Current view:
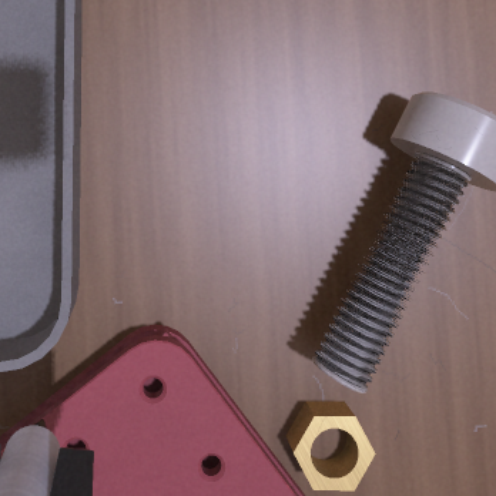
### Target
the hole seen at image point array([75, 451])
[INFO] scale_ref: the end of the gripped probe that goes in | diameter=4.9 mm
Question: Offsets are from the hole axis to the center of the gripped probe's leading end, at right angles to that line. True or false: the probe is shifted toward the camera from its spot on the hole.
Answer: True

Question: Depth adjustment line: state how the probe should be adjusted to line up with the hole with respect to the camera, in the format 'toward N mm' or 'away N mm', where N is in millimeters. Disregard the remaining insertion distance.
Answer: away 13.9 mm

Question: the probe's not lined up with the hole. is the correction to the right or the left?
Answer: to the right
